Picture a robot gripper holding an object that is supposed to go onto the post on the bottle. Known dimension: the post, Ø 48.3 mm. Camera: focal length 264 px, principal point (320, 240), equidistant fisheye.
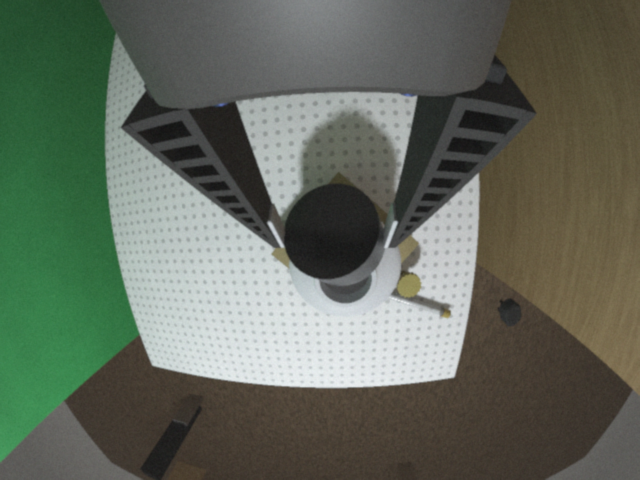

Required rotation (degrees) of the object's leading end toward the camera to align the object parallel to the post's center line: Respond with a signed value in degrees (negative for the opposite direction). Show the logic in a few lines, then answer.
Leading end at (342, 242)
20 mm back along its center line: (332, 232)
If it were straight, that would be at (342, 251)
The difference has a component of 16.9 px toward the camera
At about 1.76 px/mm, that's 16.9 / 1.76 = 9.6 mm
Its rear end leans asin(9.6 / 20) = 29° that way, so its leading end points away from the camera
Answer: 29
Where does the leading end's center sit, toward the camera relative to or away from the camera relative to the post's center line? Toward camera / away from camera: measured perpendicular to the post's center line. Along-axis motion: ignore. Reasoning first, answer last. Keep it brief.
Leading end at (342, 242), post at (345, 279)
Gap along the axis ≈ 22.6 mm
Pushed straight on, it lands at (342, 235)
Its miss has a component of 44.7 px toward the camera
Scale that way ≈ 1.32 px/mm
Offset = 44.7 / 1.32 = 33.9 mm
Answer: toward
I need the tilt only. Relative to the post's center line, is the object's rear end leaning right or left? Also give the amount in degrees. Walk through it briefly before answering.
Leading end at (342, 242)
20 mm back along its center line: (332, 232)
If it were straight, that would be at (342, 251)
The difference has a component of 9.4 px left
At about 1.8 px/mm, that's 9.4 / 1.8 = 5.2 mm
Its rear end leans asin(5.2 / 20) = 15° that way, so its leading end points right
Answer: left, 15 deg
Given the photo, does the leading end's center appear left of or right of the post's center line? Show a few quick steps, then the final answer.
Leading end at (342, 242), post at (345, 279)
Gap along the axis ≈ 22.6 mm
Pushed straight on, it lands at (342, 235)
Its miss has a component of 2.5 px left
Scale that way ≈ 1.38 px/mm
Offset = 2.5 / 1.38 = 1.8 mm
Answer: left
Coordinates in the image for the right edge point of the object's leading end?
(385, 238)
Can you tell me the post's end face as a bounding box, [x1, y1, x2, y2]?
[314, 249, 376, 307]
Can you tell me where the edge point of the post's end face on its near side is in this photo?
(345, 249)
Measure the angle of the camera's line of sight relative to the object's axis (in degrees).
22 deg
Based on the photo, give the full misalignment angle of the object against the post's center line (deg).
33 deg
